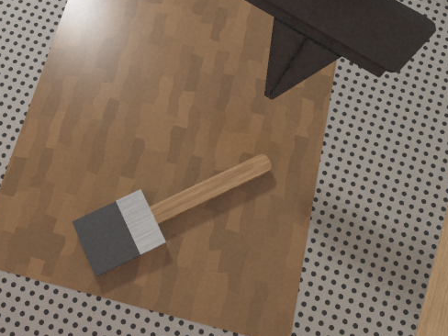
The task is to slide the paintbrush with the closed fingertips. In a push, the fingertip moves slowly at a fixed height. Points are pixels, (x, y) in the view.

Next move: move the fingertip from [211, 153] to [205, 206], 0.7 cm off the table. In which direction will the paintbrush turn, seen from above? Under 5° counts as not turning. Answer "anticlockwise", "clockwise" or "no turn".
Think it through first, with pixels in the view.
In the view, it goes mostly down.
The center of mass is at [155, 215].
The push's line passes right of the center of mass.
Pushing down, right of the center of mass, turns it clockwise.
Answer: clockwise
